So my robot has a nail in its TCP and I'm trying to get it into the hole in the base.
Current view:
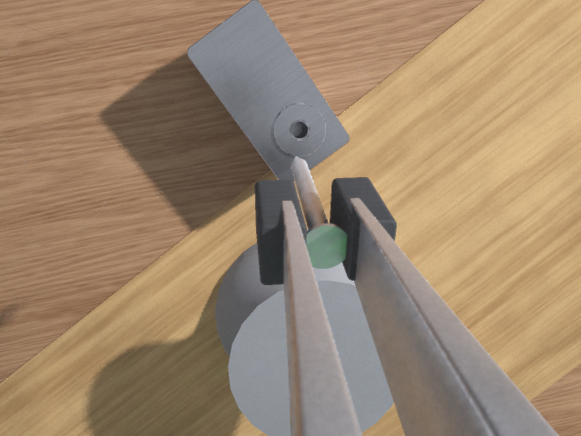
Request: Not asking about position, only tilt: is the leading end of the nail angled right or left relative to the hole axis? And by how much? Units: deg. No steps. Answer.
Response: 0°
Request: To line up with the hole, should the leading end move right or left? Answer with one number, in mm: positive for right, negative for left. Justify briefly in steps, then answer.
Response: Leading end at (296, 157), hole at (300, 130)
Gap along the axis ≈ 57.6 mm
Pushed straight in, it lands at (280, 145)
Its miss has a component of 19.8 px left
Scale that way ≈ 2.3 px/mm
Offset = 19.8 / 2.3 = 8.6 mm
Answer: 8.6
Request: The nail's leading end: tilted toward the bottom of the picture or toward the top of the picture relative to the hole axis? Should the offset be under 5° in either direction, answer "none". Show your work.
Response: Leading end at (296, 157)
50 mm back along its center line: (321, 235)
If it were straight, that would be at (323, 178)
The difference has a component of 58.8 px toward the bottom of the picture
At about 4.38 px/mm, that's 58.8 / 4.38 = 13.4 mm
Its back end leans asin(13.4 / 50) = 16° that way, so its leading end points toward the top of the picture
Answer: Up
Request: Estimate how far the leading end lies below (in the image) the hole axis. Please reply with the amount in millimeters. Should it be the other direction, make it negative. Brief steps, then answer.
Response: Leading end at (296, 157), hole at (300, 130)
Gap along the axis ≈ 57.6 mm
Pushed straight in, it lands at (280, 145)
Its miss has a component of 14.8 px toward the bottom of the picture
Scale that way ≈ 2.34 px/mm
Offset = 14.8 / 2.34 = 6.3 mm
Answer: 6.3
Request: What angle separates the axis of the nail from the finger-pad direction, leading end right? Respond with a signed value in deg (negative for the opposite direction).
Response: 0
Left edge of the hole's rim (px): (291, 130)
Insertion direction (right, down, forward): [-0.11, -0.21, 0.97]
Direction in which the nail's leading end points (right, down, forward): [-0.11, -0.47, 0.88]
